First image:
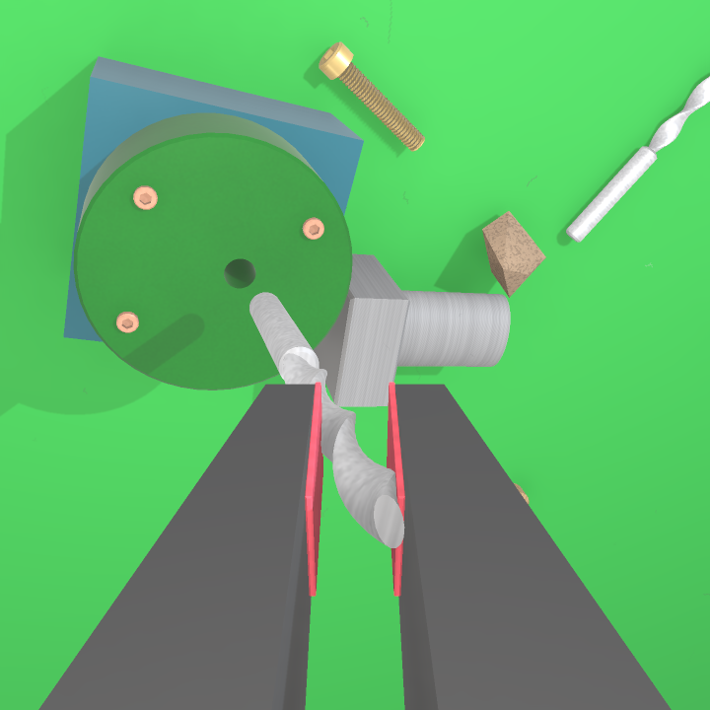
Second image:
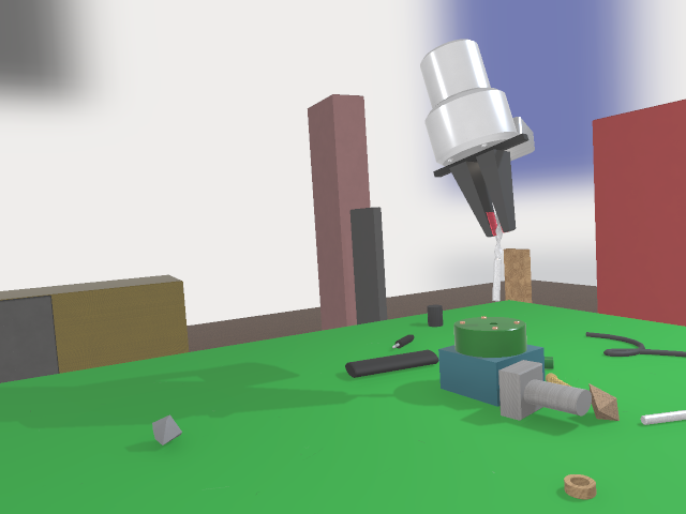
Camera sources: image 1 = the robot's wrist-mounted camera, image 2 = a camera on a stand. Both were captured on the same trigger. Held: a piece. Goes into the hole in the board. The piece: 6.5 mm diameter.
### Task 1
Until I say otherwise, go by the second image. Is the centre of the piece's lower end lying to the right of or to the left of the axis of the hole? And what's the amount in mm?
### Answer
right, 2.8 mm
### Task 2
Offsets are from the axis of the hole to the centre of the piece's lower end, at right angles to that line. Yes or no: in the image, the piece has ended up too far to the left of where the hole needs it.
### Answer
No
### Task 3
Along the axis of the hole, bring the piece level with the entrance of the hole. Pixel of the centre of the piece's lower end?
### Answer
[496, 323]
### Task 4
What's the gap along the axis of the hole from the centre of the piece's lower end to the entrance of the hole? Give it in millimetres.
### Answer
20.5 mm
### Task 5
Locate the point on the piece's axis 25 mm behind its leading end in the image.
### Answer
[497, 273]
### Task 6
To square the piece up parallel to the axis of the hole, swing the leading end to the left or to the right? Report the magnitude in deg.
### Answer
right, 5°
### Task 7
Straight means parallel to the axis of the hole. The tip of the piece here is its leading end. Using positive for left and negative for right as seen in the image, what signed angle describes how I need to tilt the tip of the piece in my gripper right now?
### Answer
-5°
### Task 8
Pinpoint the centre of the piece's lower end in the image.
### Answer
[496, 301]
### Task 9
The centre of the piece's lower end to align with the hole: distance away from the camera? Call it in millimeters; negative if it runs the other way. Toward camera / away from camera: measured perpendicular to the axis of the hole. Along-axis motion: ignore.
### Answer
0.5
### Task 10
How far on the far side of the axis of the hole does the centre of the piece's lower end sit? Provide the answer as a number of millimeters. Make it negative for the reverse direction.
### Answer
-0.5
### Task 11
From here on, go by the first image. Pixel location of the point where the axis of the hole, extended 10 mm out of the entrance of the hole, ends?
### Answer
[245, 291]
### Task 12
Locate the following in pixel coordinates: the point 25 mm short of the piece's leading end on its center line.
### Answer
[285, 343]
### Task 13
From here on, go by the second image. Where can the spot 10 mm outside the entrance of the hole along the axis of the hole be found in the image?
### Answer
[493, 312]
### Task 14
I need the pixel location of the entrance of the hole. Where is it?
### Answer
[493, 323]
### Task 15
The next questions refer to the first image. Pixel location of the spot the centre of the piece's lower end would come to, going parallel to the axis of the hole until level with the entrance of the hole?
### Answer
[251, 269]
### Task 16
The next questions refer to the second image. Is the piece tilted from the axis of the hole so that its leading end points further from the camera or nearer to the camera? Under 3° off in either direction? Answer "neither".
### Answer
nearer
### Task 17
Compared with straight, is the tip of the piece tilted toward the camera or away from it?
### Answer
The tip is tilted 9° toward the camera.
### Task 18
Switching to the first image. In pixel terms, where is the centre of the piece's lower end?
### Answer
[264, 306]
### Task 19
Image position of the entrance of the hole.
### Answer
[239, 273]
